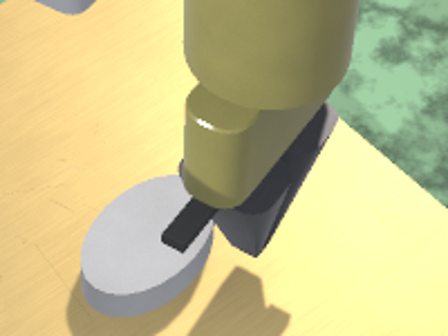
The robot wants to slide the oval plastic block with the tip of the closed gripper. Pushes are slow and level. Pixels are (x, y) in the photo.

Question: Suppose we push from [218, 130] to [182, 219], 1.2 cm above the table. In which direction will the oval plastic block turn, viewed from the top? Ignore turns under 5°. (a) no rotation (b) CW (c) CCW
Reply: b
